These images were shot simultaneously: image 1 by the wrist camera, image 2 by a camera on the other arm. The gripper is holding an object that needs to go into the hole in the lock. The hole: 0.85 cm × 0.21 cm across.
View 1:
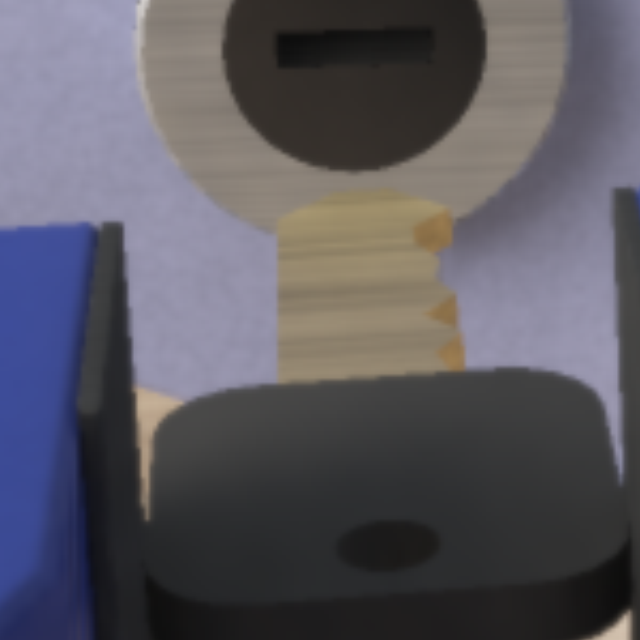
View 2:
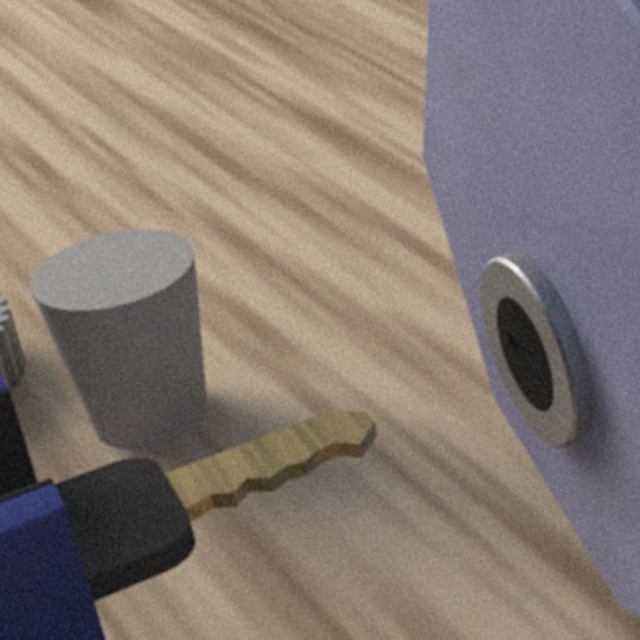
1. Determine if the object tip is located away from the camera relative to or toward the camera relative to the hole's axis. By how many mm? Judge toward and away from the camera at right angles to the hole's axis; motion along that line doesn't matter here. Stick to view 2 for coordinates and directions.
away, 0.9 mm
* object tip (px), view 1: (363, 207)
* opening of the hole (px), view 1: (354, 47)
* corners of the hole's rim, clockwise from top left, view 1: (275, 32), (432, 26), (433, 62), (276, 68)
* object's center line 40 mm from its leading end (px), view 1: (393, 623)
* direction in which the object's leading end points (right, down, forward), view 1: [-0.07, -0.23, 0.97]
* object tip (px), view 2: (371, 423)
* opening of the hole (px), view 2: (524, 354)
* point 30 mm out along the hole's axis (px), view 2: (278, 450)
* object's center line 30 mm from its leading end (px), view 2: (100, 530)
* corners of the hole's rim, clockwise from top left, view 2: (507, 331), (540, 363), (542, 378), (509, 345)
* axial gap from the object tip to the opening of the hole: 19.3 mm
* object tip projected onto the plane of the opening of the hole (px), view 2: (525, 363)
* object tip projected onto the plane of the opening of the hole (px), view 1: (353, 71)
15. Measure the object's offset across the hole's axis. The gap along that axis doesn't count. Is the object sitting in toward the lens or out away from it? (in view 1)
out
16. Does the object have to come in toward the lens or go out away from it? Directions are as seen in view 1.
in
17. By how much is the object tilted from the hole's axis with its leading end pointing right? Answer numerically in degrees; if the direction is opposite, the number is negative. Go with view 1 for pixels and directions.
0.0
